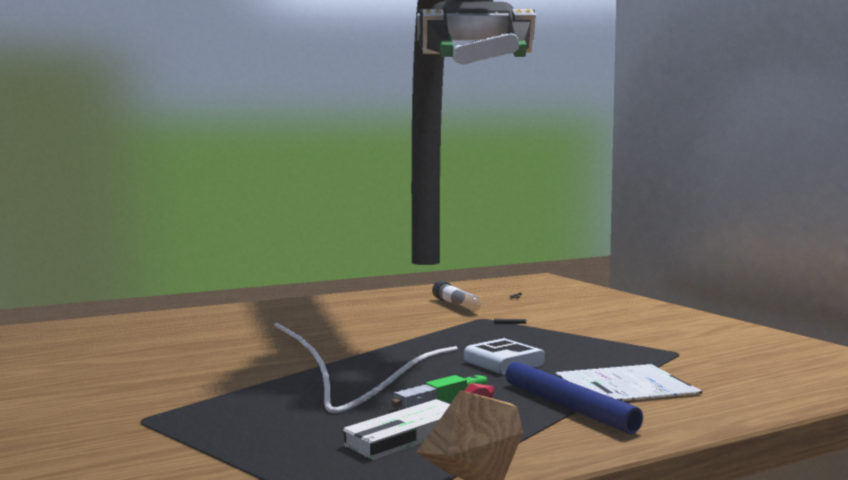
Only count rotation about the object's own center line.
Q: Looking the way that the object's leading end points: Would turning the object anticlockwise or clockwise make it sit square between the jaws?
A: anticlockwise
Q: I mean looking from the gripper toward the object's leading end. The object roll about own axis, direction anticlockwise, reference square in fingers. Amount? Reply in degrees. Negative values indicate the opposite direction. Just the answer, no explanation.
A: -13
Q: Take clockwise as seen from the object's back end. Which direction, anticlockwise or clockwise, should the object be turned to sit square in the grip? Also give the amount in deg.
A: 13 deg anticlockwise
